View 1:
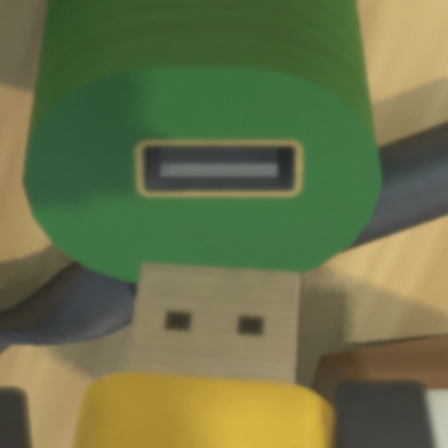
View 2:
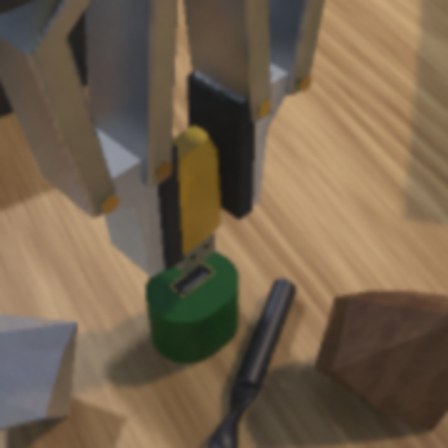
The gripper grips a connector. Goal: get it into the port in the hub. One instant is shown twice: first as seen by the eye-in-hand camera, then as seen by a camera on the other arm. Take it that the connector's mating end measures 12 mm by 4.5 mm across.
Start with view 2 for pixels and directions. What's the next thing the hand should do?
Swing the connector's tail end 2 degrees to the right and 4 degrees away from the viewer, pivoting on its tip. Move the connector 1.4 mm to the left and 1.6 mm away from the viewer. Then push it straight in.

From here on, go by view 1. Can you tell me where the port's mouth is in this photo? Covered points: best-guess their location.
(218,168)

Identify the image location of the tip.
(220,285)

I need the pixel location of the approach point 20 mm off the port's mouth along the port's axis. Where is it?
(220,357)

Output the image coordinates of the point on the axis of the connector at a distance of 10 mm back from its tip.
(209,391)

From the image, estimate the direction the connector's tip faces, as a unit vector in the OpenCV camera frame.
[0.10, -0.57, 0.82]

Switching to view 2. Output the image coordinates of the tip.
(196,258)

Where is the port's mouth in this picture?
(192,279)

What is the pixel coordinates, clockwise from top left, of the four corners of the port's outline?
(171,286), (201,263), (213,272), (182,295)

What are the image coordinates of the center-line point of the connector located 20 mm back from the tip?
(190,214)

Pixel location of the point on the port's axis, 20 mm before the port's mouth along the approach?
(189,233)

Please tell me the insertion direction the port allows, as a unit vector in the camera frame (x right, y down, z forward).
[0.02, 0.70, 0.71]

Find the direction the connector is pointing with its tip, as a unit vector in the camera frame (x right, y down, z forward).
[0.06, 0.64, 0.76]

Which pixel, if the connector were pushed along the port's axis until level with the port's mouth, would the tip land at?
(197,282)

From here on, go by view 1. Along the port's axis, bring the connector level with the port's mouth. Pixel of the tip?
(219,188)
